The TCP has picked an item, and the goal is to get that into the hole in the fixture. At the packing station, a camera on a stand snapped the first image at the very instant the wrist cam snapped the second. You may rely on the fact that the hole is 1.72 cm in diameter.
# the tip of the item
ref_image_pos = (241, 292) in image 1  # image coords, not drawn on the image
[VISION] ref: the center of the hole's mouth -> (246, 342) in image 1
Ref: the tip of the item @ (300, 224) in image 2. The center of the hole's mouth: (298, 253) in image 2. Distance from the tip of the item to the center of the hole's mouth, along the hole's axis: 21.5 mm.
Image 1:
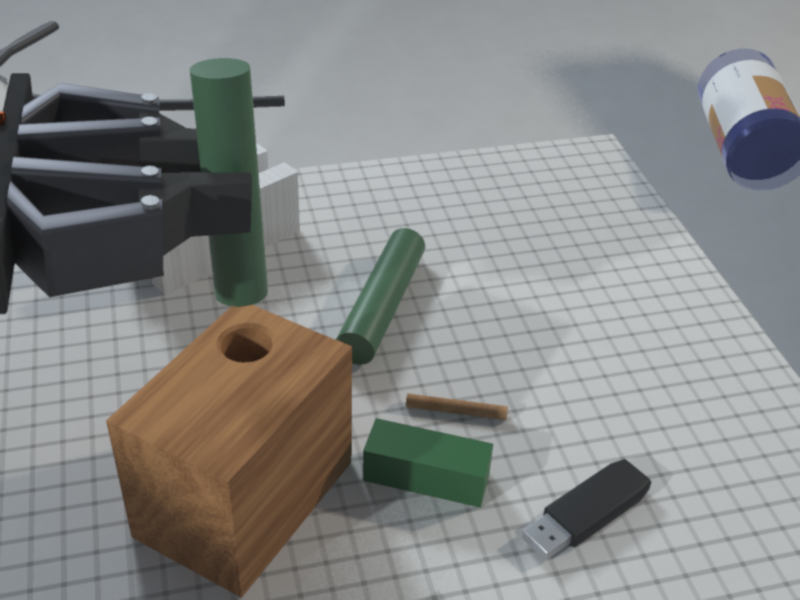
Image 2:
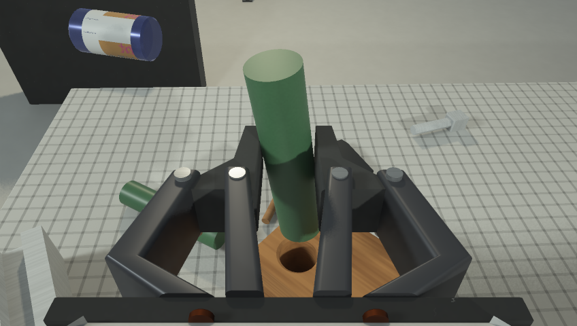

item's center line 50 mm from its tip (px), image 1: (227, 147)
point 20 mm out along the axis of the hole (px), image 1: (242, 296)
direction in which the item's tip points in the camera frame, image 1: [0.00, 0.85, 0.53]
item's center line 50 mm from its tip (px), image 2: (284, 130)
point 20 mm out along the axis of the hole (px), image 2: (300, 226)
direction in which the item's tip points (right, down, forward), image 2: [0.12, 0.71, 0.70]
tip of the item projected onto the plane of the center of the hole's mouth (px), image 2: (298, 254)
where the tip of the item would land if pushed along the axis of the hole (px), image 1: (245, 342)
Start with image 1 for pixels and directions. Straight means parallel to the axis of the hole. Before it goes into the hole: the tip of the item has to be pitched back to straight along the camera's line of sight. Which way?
Away from the lens
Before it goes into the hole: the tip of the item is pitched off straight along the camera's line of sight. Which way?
Toward the lens
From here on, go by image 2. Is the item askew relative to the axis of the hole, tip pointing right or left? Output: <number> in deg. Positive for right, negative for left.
8.4
